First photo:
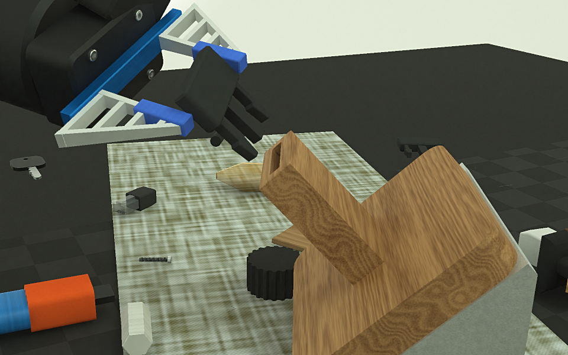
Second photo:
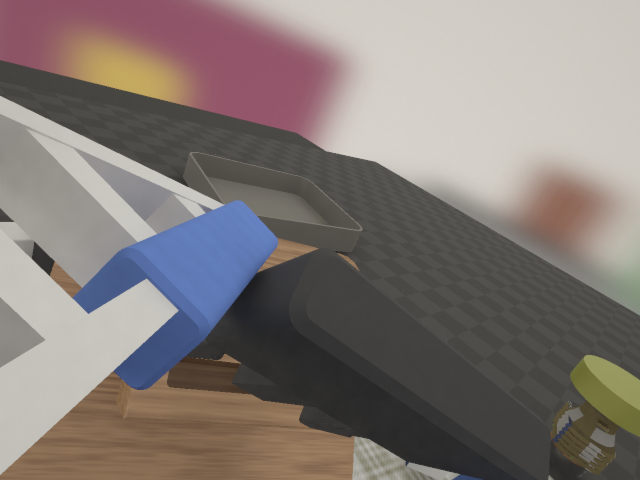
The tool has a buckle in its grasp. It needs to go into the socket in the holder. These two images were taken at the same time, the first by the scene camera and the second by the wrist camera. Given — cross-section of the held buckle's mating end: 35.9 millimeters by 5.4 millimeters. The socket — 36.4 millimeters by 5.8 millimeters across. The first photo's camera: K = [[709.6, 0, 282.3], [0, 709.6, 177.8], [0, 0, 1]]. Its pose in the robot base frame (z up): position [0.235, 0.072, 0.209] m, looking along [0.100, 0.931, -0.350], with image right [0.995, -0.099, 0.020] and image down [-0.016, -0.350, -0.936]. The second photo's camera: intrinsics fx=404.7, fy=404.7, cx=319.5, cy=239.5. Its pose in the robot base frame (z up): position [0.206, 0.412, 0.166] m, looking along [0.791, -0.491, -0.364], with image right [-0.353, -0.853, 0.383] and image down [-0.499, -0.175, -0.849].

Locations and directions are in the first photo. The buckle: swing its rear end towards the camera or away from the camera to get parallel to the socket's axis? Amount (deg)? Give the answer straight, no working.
away, 9 degrees

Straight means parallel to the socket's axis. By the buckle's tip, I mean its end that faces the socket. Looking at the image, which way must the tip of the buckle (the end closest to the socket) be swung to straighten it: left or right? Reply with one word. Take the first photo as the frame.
left

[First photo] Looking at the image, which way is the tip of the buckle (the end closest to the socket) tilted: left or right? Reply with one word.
right

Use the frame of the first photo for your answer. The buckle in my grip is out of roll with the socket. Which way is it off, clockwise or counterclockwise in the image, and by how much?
Clockwise, by 20°.

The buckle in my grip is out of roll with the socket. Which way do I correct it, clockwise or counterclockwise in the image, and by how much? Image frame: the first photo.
Counterclockwise, by 20°.

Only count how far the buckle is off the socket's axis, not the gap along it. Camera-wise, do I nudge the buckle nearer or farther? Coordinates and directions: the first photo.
nearer

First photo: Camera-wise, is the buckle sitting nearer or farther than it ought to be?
farther

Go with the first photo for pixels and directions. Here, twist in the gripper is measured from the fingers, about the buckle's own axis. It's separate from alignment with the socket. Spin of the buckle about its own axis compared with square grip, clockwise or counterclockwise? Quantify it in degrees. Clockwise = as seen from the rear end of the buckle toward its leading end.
counterclockwise, 16 degrees
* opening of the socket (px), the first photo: (275, 157)
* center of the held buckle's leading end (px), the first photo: (259, 137)
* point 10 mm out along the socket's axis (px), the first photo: (260, 142)
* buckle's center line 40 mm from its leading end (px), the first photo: (197, 77)
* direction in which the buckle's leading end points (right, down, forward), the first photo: [0.67, 0.63, 0.40]
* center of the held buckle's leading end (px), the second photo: (252, 377)
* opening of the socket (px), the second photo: (258, 380)
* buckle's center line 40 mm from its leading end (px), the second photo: (426, 383)
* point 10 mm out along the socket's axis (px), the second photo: (275, 380)
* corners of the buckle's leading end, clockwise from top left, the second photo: (185, 319), (321, 401), (311, 428), (168, 348)
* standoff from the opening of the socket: 11 mm
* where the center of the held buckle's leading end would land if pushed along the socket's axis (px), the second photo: (236, 377)
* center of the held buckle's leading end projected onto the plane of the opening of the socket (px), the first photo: (276, 154)
